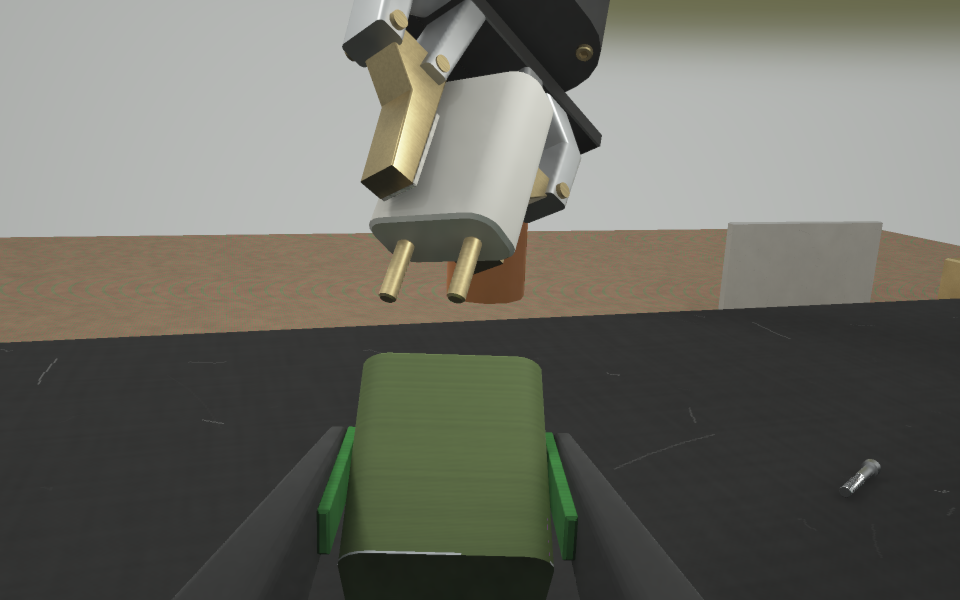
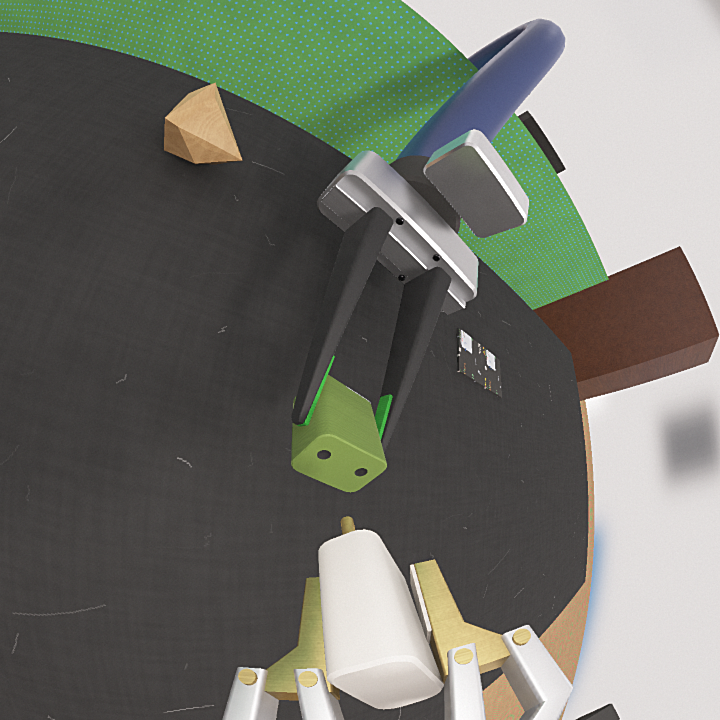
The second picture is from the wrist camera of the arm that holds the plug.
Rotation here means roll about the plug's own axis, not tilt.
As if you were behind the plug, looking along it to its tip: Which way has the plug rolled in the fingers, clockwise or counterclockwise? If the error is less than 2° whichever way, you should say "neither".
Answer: Counterclockwise
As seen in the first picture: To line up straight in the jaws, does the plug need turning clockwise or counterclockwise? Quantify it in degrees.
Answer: 16° counterclockwise
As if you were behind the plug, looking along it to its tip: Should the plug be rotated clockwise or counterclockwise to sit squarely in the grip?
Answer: Clockwise
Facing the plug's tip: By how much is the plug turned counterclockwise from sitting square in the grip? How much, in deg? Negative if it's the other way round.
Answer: -16
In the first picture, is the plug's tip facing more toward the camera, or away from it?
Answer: Toward
